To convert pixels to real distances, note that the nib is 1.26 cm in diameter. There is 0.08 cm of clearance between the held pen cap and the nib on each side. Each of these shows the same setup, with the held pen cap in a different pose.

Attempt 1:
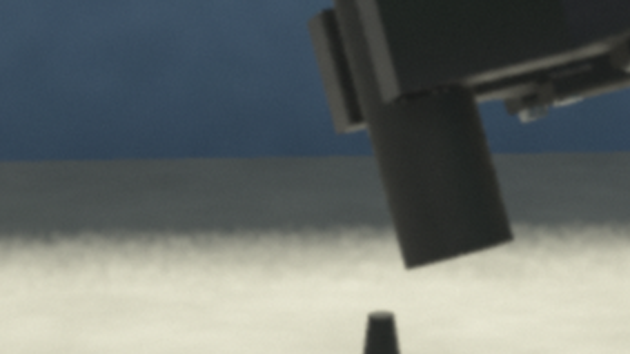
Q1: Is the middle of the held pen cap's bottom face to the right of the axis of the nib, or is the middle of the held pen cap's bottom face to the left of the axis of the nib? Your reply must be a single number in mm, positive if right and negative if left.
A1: +11
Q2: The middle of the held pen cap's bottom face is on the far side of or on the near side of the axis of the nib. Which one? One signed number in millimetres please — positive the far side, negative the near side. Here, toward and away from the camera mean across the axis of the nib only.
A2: +2
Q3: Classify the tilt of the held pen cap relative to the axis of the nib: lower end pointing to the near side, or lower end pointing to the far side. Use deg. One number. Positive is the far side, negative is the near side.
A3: -13.9
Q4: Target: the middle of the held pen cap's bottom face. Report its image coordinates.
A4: [460, 256]

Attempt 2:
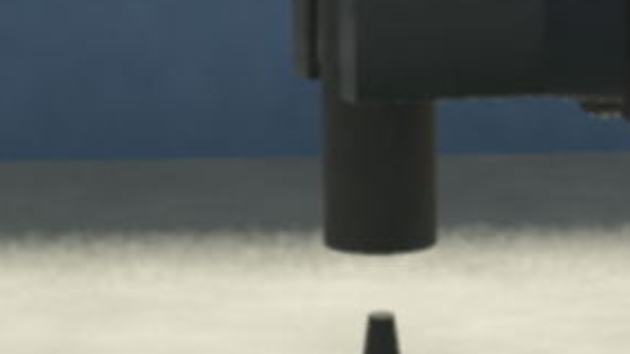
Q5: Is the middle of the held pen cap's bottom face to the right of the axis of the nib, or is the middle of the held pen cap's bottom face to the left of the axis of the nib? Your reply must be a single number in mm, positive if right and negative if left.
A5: 0
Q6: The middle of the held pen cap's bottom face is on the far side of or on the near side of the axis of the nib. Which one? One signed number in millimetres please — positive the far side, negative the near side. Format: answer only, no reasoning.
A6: 0
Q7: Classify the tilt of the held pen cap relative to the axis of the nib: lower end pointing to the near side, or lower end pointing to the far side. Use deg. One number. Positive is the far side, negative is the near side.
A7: 0.0
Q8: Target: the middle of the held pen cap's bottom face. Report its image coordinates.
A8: [380, 244]

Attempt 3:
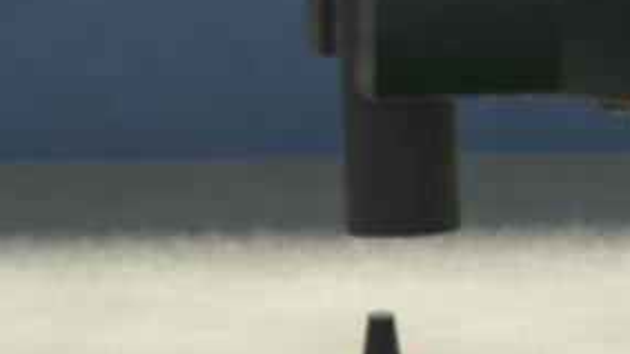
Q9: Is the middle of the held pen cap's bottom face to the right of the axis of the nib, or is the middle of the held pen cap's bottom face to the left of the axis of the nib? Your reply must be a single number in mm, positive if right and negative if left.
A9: +3
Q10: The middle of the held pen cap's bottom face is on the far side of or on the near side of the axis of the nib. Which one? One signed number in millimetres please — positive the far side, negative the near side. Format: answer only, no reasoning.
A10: -3
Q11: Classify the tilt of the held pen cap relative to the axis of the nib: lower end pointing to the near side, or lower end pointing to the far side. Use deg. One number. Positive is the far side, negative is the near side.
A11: -5.7
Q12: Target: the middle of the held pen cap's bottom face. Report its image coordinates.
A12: [403, 232]

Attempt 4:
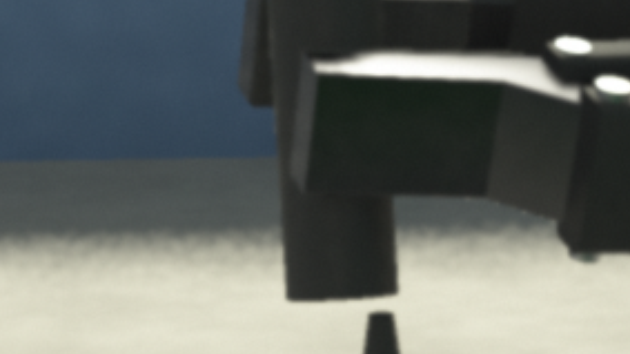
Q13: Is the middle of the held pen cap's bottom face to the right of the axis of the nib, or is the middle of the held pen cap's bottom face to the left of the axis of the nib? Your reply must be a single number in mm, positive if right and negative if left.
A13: -5
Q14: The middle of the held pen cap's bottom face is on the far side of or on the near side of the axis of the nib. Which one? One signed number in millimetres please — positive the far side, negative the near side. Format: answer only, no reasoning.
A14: 0
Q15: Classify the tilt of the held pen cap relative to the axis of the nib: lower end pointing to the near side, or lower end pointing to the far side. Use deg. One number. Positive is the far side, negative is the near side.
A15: -10.1
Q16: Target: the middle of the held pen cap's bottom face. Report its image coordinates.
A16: [342, 298]

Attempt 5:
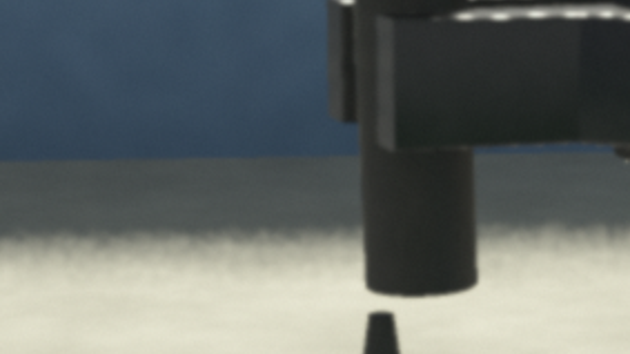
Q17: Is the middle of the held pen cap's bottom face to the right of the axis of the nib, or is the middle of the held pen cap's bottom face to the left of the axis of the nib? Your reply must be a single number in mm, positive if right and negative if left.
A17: +6
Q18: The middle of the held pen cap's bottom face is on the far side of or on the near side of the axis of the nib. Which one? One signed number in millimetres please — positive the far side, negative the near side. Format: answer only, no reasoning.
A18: +1
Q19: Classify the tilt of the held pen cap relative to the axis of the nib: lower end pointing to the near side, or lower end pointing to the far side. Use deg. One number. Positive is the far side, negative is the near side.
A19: -0.9
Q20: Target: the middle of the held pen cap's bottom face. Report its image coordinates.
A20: [421, 286]

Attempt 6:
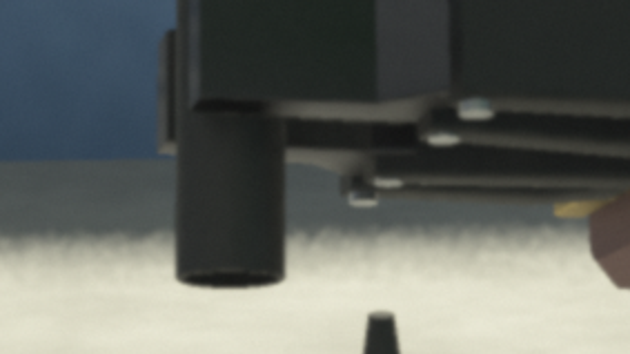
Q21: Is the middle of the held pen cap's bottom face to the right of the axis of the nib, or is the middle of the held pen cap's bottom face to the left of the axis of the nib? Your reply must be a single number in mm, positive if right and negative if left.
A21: -21
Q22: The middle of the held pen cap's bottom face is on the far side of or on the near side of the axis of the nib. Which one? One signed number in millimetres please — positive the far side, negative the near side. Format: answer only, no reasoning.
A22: +9
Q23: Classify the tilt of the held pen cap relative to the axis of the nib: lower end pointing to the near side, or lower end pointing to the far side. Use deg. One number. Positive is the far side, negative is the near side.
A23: -23.0
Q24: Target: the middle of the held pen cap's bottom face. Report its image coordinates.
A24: [230, 280]

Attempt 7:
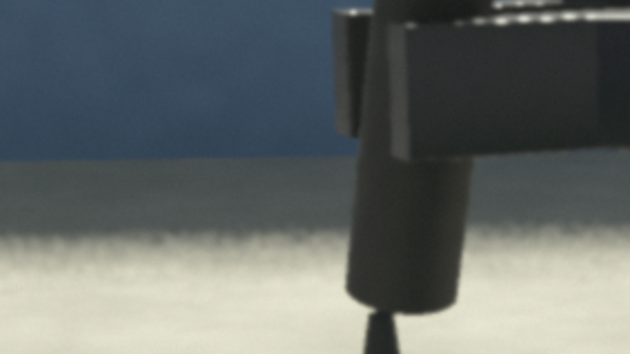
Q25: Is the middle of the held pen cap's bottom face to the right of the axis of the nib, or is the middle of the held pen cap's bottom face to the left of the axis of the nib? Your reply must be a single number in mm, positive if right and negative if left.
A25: +3
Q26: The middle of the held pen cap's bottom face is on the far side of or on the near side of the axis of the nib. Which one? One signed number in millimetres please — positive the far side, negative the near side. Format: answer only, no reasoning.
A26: 0
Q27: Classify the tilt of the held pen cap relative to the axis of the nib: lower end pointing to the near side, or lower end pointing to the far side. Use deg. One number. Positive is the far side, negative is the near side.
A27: +9.2
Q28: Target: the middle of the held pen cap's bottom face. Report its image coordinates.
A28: [400, 293]

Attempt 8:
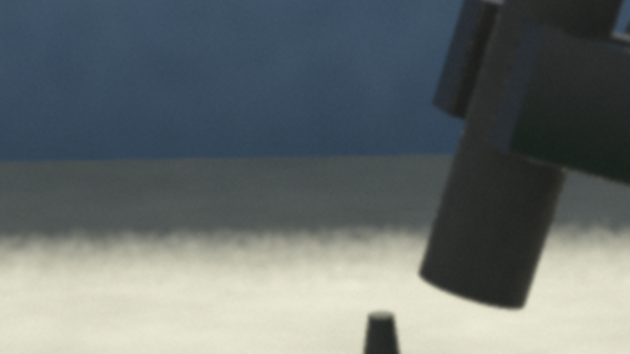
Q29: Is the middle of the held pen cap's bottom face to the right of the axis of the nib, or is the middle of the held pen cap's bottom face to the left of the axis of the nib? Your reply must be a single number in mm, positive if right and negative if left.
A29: +13
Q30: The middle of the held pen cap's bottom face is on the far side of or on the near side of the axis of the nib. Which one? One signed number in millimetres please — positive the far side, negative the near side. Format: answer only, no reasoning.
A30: +3
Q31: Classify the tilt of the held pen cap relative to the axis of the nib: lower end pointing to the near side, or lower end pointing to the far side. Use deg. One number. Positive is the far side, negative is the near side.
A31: -1.9
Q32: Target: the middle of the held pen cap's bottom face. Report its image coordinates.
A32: [470, 291]
